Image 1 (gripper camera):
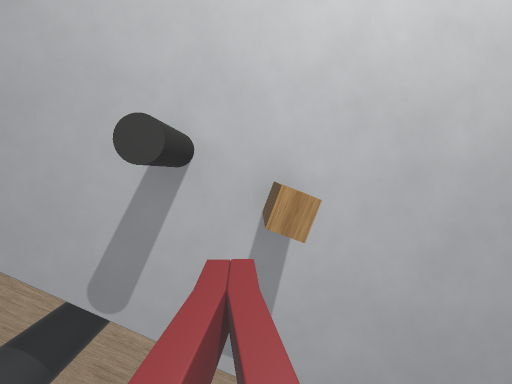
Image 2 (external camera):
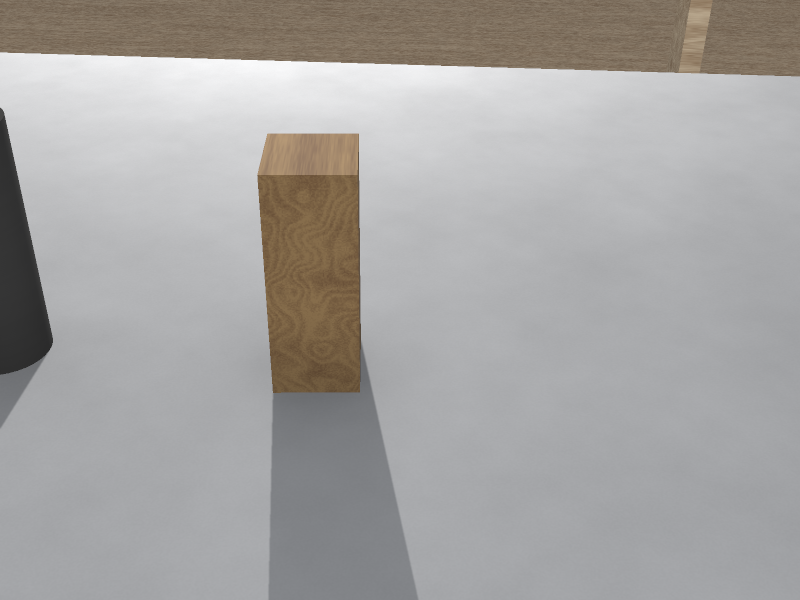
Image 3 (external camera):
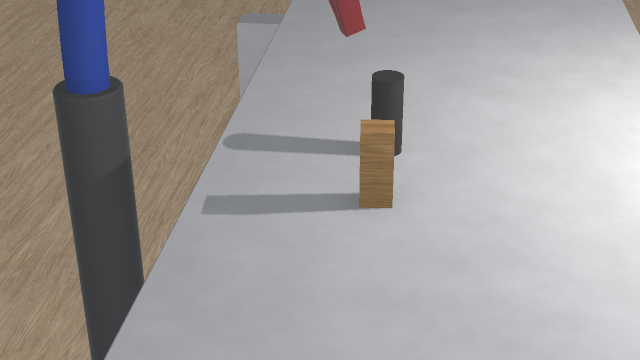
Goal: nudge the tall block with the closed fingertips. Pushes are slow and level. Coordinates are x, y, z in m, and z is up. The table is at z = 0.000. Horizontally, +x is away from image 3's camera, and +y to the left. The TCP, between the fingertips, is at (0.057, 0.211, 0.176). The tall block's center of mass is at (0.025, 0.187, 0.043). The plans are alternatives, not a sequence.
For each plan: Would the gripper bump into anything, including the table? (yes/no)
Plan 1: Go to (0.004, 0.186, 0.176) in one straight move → no
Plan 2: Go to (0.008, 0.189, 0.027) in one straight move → yes
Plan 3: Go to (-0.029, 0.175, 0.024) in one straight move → yes
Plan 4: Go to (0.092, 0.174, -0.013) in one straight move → yes
